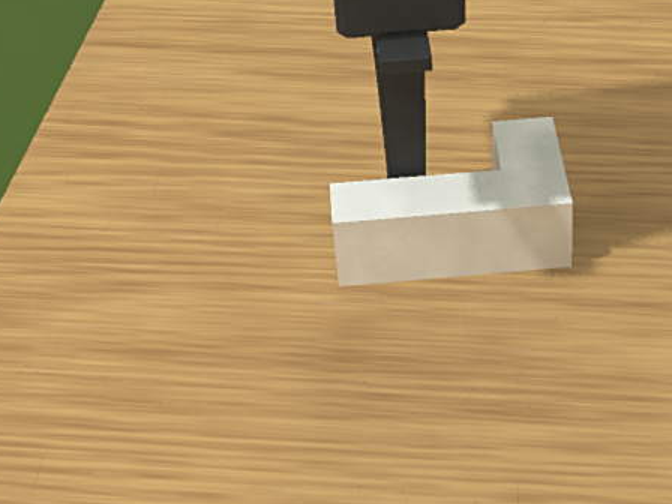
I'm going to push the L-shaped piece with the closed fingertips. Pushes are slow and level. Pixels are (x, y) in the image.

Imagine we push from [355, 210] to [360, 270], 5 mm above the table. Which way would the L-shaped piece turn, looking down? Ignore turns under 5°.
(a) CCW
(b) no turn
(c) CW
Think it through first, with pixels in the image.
In the image, it goes mostly down.
The center of mass is at [472, 211]. Projected to the push's height, it's at [472, 233].
The push's line passes left of the center of mass.
Pushing down, left of the center of mass, turns it counterclockwise.
Answer: a
